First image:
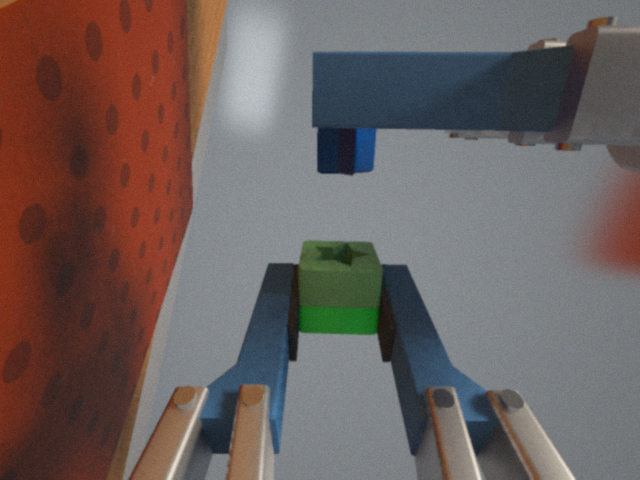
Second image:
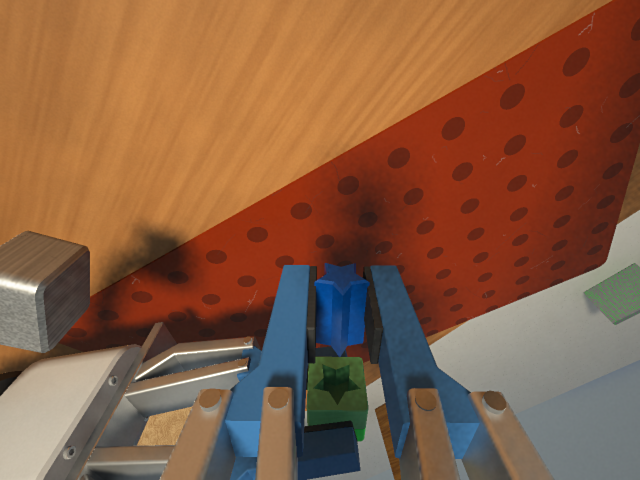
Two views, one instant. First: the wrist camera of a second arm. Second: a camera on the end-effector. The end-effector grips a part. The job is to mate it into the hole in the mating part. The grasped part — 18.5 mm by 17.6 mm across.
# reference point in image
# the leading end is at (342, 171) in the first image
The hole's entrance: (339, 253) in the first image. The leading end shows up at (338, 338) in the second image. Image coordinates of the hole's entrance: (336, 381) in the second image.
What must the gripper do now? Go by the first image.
It's lined up and straight, so slide it straight in.

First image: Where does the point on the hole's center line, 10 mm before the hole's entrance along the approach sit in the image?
(340, 225)

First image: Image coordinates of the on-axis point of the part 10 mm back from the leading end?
(343, 138)

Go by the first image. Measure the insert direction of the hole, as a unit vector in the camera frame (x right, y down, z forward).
[-0.02, 0.94, 0.35]

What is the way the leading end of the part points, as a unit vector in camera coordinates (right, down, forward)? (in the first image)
[-0.02, 0.94, 0.35]

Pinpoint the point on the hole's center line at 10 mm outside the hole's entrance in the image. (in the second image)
(337, 366)

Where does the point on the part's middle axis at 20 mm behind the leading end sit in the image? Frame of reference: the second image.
(340, 300)

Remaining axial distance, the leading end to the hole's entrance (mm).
28 mm

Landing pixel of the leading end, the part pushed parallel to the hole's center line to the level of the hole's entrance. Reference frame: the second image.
(336, 381)

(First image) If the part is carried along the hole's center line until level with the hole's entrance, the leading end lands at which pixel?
(339, 253)

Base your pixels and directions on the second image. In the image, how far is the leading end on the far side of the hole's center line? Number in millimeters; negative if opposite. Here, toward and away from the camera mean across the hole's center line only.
0
